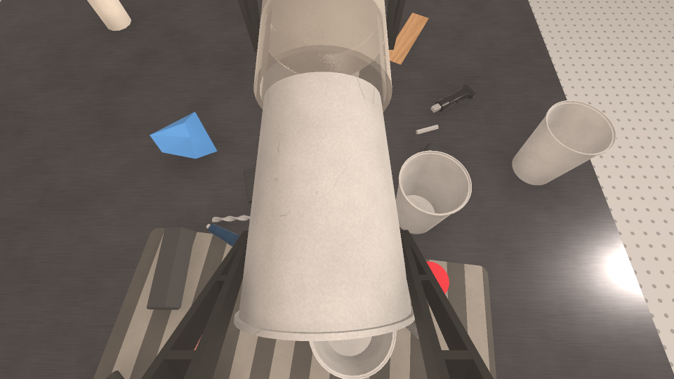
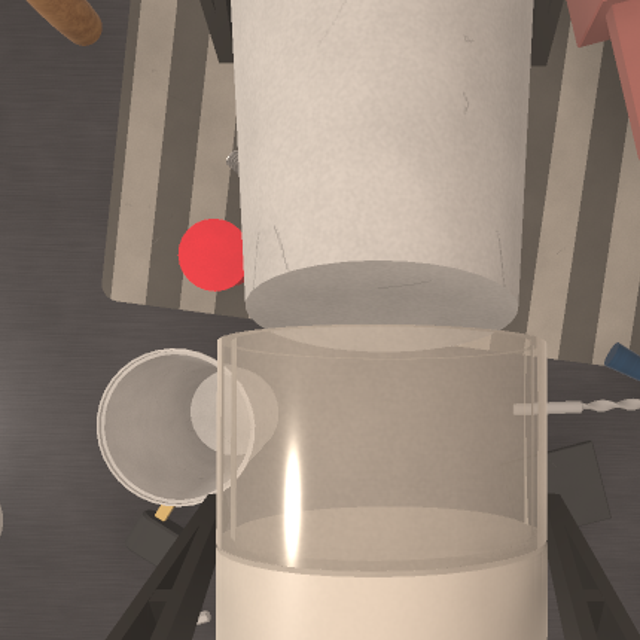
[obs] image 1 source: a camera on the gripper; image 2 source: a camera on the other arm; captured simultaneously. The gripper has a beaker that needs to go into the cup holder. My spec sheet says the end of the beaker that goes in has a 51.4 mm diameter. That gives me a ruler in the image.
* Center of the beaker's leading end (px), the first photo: (322, 103)
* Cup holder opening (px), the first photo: (323, 98)
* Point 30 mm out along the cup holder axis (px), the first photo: (323, 156)
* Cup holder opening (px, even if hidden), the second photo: (383, 346)
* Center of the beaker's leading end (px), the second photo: (383, 315)
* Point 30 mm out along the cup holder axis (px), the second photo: (384, 195)
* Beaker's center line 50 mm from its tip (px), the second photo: (383, 85)
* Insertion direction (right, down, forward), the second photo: [0.00, 1.00, -0.02]
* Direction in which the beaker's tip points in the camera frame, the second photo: [0.01, 0.98, -0.20]
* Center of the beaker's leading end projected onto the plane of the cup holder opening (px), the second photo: (383, 344)
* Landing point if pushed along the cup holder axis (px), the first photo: (323, 93)
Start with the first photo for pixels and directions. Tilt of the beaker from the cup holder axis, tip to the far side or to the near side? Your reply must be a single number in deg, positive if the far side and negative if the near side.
-10
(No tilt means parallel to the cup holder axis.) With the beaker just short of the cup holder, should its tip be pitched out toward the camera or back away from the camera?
Back away from the camera
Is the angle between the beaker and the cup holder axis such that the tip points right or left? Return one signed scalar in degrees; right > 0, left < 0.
-1
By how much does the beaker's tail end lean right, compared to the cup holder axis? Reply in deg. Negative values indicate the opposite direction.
1
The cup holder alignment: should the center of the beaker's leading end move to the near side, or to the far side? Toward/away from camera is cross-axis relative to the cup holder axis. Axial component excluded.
Far side
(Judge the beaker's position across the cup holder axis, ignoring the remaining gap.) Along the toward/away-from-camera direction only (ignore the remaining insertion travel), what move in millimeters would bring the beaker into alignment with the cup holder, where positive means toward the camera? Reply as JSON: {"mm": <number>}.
{"mm": -4}
